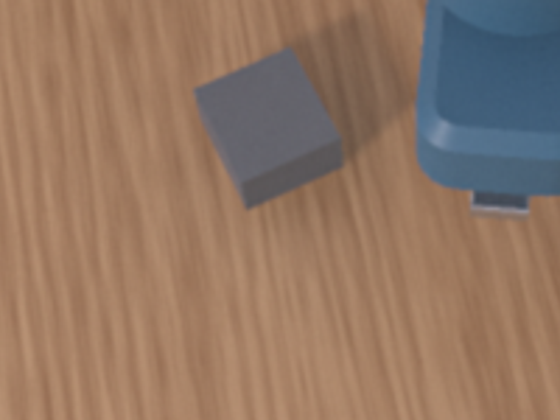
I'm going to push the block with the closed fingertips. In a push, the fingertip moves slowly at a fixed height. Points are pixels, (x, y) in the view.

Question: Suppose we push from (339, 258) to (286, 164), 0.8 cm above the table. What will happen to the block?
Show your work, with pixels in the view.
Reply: In the view, it goes mostly up.
The center of mass is at (268, 128).
The push's line passes through the center of mass.
Pushing up, through the center of mass, slides it with almost no turn.
Answer: It slides along with almost no turn.
